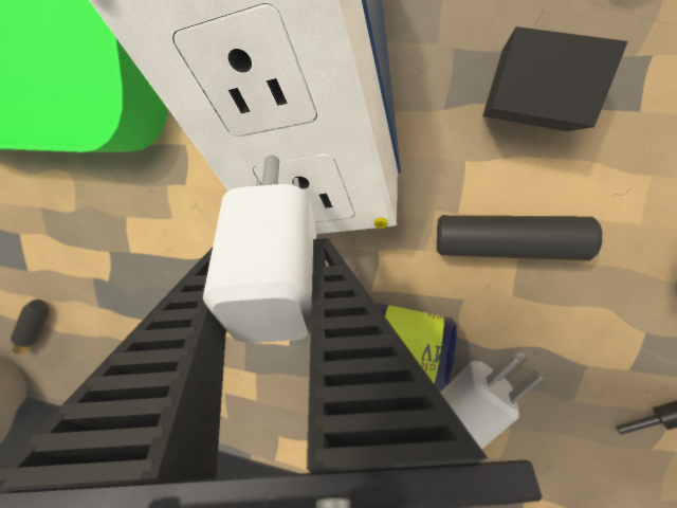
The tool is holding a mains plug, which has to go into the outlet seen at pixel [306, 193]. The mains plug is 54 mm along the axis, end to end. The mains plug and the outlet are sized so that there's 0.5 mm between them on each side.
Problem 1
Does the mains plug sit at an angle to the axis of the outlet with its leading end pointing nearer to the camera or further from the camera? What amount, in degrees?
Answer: further, 3°

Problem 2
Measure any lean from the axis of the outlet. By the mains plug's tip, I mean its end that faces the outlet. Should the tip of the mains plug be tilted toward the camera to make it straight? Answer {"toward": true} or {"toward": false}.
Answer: {"toward": true}

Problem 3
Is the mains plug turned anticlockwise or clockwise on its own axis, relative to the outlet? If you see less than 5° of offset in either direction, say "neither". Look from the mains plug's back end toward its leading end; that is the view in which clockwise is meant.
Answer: clockwise

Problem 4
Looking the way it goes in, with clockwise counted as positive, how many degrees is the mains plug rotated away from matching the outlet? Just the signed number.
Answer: +13

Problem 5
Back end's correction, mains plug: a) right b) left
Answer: b

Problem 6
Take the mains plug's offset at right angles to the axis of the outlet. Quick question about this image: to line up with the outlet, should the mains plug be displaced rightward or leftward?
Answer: It should be displaced rightward.

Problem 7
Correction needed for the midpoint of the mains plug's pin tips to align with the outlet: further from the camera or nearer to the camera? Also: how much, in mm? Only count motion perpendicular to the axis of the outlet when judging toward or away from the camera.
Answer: further, 15.5 mm

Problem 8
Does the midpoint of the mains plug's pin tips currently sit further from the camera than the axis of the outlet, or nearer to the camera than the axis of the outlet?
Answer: nearer
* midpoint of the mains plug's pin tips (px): (275, 173)
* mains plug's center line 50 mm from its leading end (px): (265, 308)
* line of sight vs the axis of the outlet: 47°
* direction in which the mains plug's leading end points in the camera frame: [-0.05, -0.81, 0.59]
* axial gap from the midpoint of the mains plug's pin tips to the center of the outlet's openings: 9.6 mm
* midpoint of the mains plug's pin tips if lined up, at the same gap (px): (302, 212)
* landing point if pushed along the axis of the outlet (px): (281, 155)
